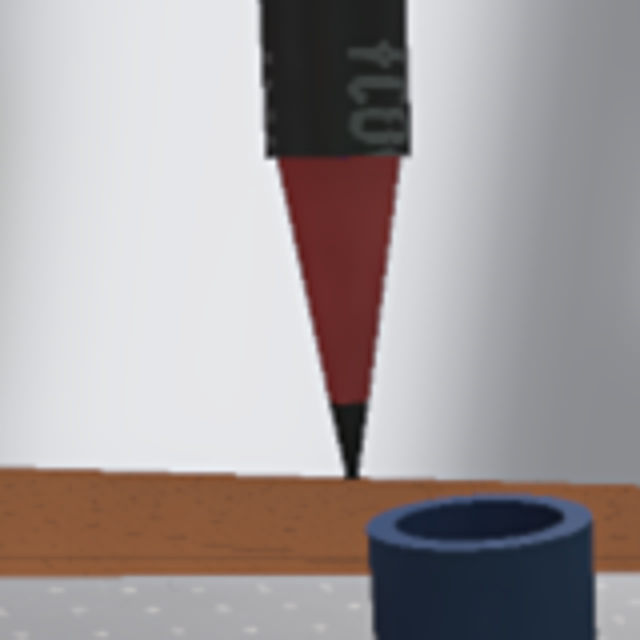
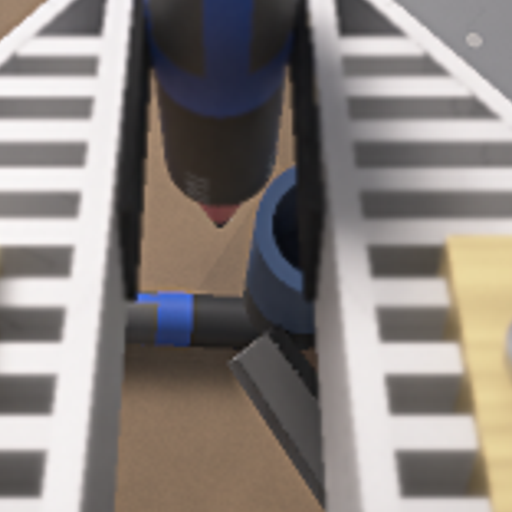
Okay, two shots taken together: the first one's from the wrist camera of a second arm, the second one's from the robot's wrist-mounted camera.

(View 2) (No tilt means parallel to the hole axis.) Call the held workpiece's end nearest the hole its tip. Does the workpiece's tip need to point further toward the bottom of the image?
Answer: No

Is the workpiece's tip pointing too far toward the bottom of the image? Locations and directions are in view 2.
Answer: Yes

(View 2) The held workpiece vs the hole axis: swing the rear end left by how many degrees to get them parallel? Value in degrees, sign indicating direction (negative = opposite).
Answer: -1

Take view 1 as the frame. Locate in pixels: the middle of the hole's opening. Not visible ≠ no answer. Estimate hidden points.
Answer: (480, 519)

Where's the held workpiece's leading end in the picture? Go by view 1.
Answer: (352, 478)

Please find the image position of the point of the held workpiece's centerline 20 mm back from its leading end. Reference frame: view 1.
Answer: (341, 227)

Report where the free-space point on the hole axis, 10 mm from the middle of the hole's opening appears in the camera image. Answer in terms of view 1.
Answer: (473, 389)

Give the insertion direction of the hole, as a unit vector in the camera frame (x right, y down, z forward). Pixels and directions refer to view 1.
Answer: [0.04, 0.98, 0.17]

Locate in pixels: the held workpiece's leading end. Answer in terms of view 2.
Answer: (220, 223)

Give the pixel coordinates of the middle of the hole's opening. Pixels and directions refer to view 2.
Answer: (324, 226)

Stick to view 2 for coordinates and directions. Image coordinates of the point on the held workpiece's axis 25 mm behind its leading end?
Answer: (220, 154)

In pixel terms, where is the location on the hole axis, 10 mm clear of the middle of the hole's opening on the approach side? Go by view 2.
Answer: (332, 206)

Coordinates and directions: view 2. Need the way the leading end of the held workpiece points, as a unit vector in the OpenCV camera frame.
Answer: [0.00, 0.43, 0.90]

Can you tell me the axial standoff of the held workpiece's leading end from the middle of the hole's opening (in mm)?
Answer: 1.9

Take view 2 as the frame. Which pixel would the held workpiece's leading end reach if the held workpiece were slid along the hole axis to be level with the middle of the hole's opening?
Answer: (220, 227)

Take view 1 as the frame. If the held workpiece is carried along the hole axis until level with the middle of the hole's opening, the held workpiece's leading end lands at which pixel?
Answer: (353, 502)
